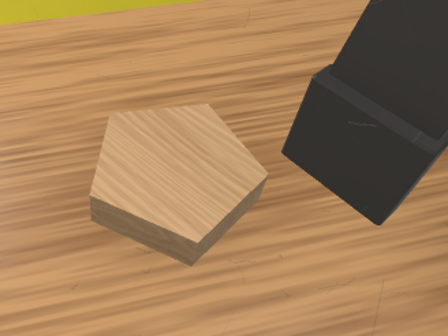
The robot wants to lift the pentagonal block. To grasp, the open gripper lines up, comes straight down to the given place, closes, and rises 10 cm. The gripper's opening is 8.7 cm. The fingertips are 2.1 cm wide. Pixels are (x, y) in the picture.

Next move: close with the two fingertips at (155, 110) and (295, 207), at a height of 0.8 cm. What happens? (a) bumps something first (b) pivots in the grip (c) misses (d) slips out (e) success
e
